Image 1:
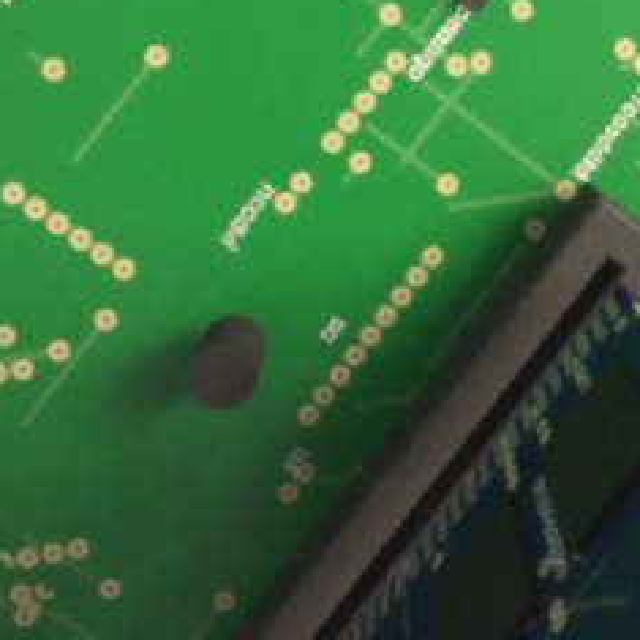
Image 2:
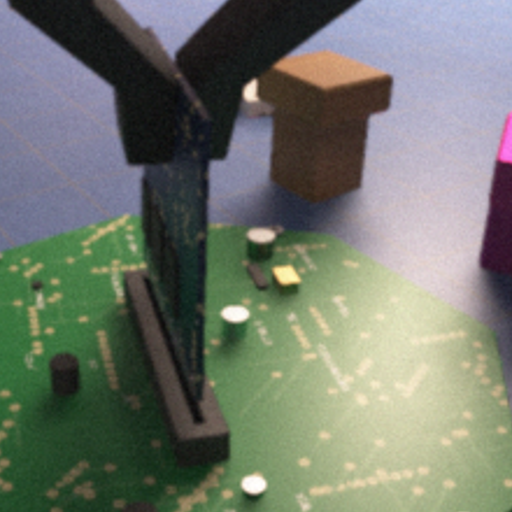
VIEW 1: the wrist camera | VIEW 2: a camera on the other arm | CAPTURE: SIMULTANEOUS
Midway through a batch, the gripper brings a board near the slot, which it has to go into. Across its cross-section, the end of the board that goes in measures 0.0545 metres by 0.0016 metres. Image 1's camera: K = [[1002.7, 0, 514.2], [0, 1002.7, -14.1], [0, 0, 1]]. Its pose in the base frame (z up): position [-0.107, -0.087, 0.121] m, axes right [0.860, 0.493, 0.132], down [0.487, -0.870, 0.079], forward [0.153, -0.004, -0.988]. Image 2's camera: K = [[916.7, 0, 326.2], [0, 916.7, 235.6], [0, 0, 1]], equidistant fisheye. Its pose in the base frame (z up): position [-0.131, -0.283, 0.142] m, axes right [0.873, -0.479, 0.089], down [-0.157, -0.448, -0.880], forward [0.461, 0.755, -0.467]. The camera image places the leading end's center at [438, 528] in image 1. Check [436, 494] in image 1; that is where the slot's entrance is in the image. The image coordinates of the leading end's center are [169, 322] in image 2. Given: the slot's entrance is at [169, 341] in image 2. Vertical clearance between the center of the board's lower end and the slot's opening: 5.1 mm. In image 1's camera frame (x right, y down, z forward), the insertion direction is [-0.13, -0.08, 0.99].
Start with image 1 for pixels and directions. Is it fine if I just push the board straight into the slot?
Yes. It's lined up and straight, so push it straight in.
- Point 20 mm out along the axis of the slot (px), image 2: [169, 260]
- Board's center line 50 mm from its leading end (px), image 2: [172, 94]
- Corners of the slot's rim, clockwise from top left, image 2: [142, 277], [150, 277], [204, 421], [194, 422]
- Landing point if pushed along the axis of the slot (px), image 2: [169, 342]
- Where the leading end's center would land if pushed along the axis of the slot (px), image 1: [435, 495]
